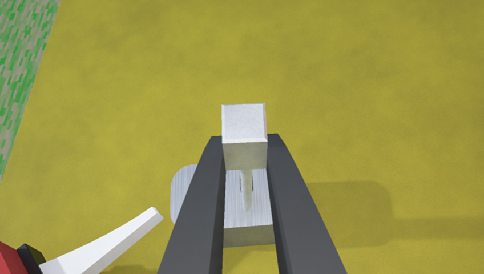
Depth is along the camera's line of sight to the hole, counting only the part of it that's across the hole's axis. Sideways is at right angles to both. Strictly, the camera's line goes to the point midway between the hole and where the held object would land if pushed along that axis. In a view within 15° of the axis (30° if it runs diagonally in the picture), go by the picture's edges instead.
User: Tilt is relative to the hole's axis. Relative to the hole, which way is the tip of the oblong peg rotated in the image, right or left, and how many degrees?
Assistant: Left, 8.0 degrees

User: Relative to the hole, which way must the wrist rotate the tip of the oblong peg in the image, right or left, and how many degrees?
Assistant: Right, 8.0 degrees

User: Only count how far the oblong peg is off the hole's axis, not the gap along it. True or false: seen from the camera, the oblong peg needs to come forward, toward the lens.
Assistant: False
